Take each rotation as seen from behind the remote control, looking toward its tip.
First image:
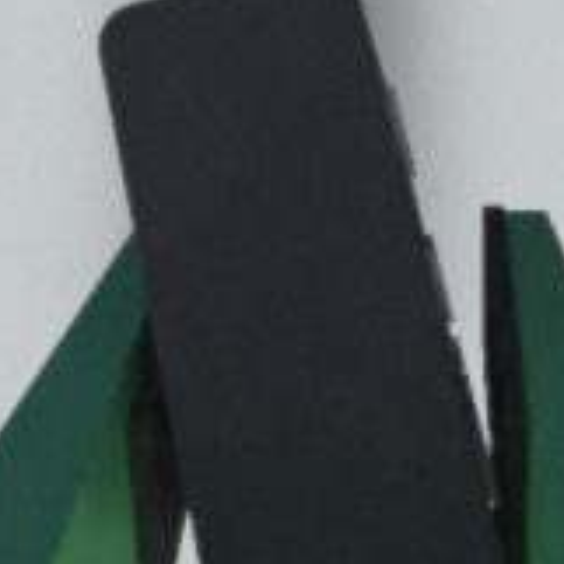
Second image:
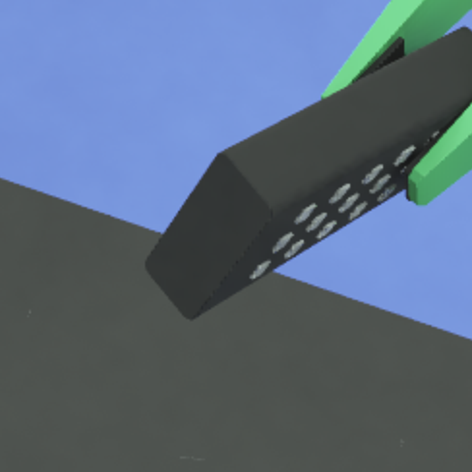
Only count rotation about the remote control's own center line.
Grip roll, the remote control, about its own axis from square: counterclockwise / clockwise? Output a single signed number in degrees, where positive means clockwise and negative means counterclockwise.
-14
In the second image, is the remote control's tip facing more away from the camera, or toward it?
toward
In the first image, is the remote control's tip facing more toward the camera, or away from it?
away
